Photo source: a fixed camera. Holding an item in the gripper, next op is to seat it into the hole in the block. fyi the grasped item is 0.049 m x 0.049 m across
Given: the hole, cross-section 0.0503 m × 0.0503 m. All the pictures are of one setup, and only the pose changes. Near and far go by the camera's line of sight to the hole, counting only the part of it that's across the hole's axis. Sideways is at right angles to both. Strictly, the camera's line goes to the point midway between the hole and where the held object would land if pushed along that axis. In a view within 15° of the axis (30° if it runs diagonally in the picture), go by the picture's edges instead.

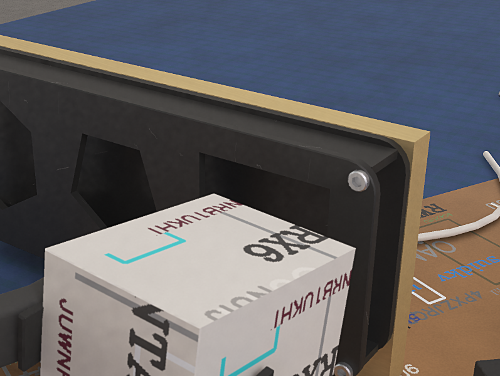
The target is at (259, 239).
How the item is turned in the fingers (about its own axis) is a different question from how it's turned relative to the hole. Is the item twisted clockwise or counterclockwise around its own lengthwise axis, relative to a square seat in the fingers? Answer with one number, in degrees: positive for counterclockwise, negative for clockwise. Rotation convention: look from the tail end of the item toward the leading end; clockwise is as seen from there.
7

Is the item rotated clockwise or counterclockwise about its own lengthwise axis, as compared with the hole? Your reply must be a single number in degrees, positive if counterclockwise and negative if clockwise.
-2

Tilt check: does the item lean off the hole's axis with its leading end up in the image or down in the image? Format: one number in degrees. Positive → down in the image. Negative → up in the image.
7

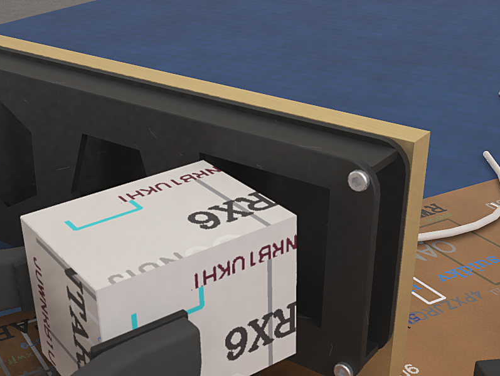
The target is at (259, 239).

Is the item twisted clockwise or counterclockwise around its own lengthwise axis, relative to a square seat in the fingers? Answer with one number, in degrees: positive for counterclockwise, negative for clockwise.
0

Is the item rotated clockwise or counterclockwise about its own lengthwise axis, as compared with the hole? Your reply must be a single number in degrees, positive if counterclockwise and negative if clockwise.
0

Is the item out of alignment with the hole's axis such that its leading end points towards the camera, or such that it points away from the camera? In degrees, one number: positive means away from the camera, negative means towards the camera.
-16

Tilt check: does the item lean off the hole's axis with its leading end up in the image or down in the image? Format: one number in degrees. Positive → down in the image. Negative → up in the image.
11

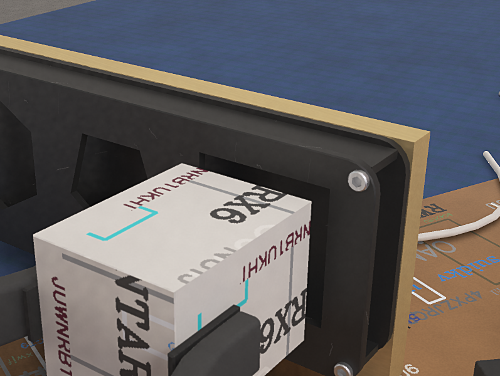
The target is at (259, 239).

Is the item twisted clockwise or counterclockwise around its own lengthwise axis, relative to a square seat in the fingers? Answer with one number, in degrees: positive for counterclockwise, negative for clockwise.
0

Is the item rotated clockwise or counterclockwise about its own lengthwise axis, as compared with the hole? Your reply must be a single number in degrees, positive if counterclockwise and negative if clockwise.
0

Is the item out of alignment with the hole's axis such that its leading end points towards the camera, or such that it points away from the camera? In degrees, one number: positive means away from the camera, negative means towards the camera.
0

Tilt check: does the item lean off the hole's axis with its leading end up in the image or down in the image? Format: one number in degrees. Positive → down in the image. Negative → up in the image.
0

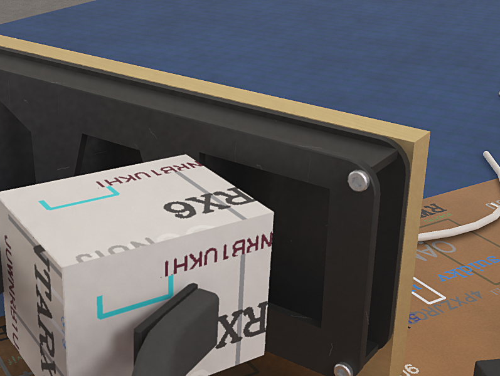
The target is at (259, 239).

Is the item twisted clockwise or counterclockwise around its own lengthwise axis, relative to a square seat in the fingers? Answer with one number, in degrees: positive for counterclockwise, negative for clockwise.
0

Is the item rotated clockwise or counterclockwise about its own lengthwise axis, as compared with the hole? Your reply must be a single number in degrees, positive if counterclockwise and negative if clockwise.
-1

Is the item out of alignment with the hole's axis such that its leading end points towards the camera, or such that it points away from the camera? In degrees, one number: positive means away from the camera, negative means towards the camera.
-15

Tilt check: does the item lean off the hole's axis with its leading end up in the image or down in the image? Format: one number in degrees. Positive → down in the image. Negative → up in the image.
15

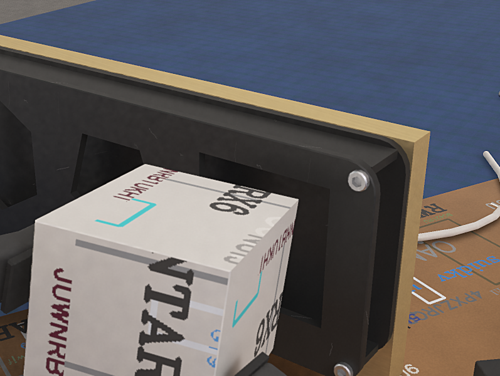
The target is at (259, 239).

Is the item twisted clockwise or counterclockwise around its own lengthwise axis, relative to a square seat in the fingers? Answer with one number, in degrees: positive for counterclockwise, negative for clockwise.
16

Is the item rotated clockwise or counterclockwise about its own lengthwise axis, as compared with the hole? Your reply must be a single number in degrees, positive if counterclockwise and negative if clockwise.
-3

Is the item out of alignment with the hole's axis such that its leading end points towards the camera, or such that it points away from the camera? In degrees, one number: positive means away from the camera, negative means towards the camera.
19

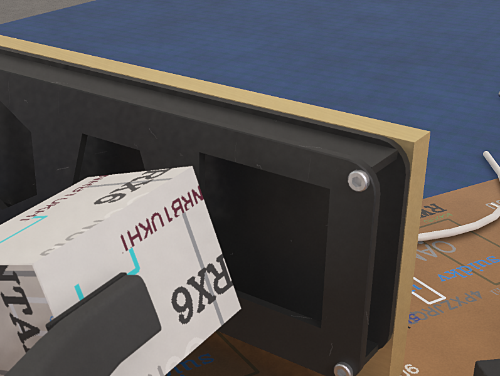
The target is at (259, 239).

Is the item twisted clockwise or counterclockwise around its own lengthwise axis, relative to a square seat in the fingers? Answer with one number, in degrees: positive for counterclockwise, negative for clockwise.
-1

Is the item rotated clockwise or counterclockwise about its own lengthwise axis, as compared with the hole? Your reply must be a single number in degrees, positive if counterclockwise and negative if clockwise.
19

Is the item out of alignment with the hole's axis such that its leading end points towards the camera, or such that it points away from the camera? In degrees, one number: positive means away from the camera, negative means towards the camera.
-3

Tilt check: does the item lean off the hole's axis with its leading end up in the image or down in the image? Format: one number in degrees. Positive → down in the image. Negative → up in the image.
-3

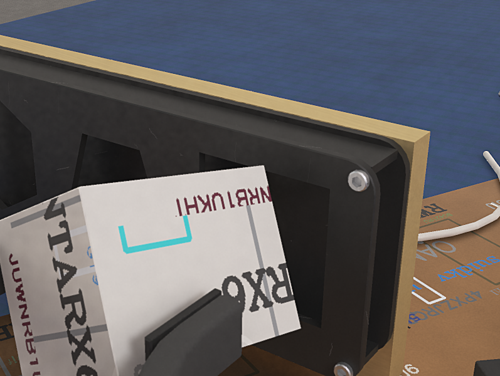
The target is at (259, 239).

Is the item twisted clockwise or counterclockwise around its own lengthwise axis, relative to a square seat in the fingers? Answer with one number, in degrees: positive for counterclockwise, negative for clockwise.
28

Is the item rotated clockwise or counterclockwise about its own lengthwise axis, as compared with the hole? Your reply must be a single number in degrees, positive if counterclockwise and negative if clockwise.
29

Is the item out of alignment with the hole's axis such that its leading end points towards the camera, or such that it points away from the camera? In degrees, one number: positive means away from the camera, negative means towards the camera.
-2

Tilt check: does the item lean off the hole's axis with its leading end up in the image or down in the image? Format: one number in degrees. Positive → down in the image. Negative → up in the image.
16
